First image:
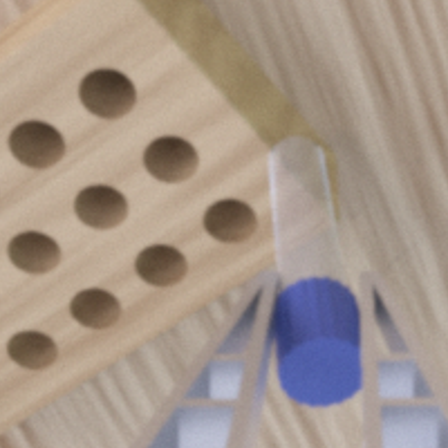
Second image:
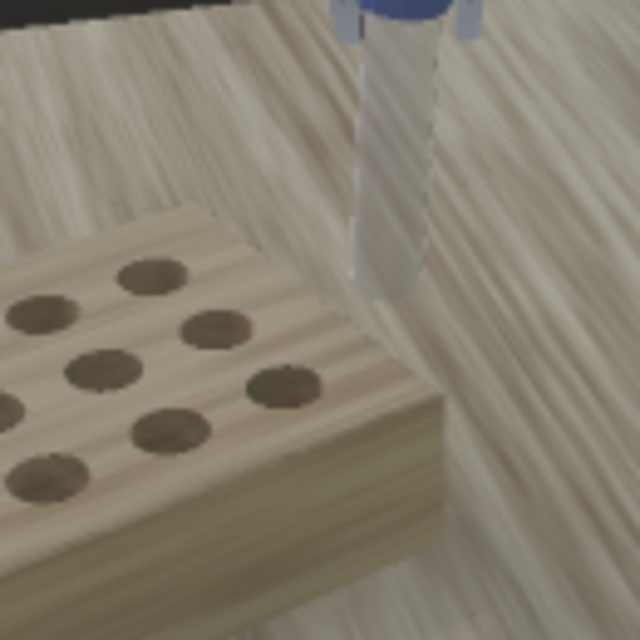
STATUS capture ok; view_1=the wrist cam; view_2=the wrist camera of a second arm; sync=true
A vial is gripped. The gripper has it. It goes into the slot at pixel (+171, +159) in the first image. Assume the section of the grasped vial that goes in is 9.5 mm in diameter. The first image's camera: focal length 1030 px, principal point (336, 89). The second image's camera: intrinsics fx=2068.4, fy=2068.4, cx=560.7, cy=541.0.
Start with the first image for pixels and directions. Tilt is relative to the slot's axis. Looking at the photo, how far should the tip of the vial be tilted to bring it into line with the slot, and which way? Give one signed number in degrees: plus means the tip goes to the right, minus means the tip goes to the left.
4°

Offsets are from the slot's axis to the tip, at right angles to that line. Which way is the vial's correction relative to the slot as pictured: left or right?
Left

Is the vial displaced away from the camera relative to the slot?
No

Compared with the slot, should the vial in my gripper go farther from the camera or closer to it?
It should go farther from the camera.
